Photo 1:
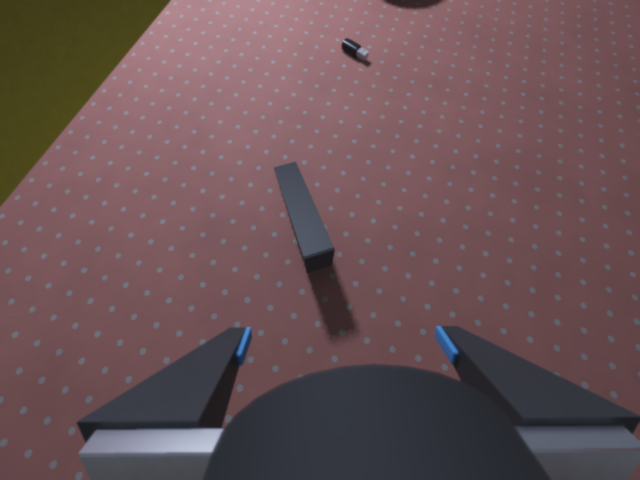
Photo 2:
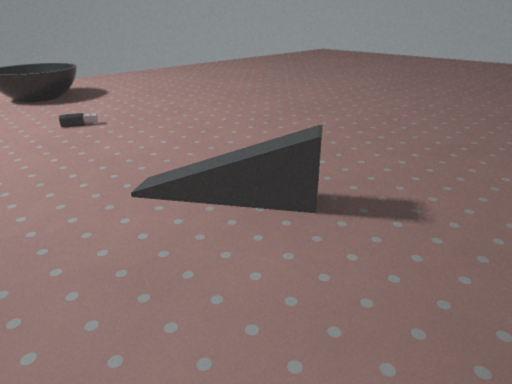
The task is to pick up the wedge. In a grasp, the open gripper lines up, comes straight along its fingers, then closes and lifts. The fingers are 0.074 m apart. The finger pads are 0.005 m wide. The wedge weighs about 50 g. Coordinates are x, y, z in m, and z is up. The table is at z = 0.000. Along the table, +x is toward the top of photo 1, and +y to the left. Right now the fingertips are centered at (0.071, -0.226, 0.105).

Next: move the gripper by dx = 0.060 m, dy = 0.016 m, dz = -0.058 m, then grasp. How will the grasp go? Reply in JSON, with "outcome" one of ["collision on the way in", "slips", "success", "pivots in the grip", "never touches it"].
{"outcome": "never touches it"}

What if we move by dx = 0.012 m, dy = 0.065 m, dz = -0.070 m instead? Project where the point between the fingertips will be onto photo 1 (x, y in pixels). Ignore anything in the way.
(235, 314)

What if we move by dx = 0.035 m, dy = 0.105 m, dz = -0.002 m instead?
(110, 250)

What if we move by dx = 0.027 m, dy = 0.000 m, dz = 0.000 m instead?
(341, 266)

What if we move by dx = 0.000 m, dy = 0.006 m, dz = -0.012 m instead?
(327, 331)

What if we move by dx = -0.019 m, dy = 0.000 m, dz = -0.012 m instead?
(342, 380)
